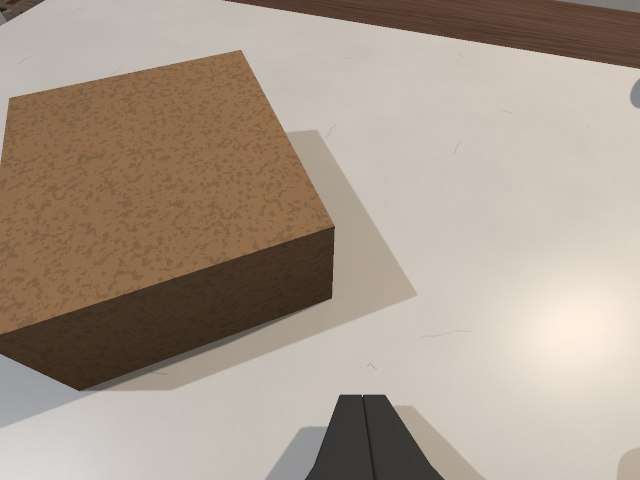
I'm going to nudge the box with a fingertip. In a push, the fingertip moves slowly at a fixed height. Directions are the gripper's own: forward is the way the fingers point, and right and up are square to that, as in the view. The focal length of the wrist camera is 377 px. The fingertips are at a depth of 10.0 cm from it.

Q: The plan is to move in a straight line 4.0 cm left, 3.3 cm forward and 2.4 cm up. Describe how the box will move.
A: It slides along with almost no turn.

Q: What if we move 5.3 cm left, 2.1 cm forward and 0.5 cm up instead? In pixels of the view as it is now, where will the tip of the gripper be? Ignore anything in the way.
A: (185, 348)

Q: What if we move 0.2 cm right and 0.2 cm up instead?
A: (369, 405)

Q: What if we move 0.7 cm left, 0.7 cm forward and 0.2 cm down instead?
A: (333, 400)
